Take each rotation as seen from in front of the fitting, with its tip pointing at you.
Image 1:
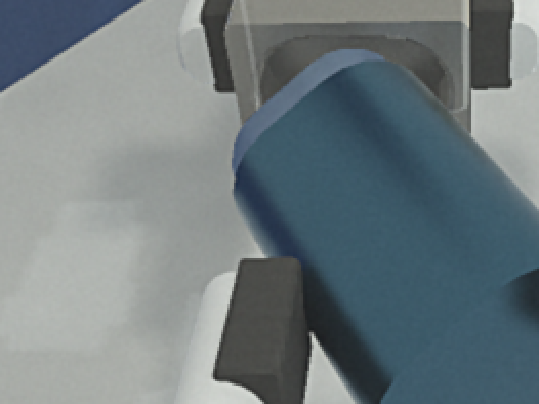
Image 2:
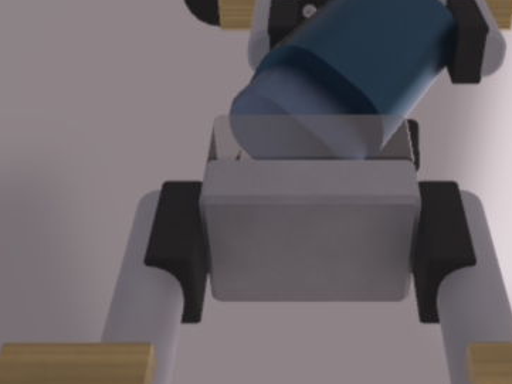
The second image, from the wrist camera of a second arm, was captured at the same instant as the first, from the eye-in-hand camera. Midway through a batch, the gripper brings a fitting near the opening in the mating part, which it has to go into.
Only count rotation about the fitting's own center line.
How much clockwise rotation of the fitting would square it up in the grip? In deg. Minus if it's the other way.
-28
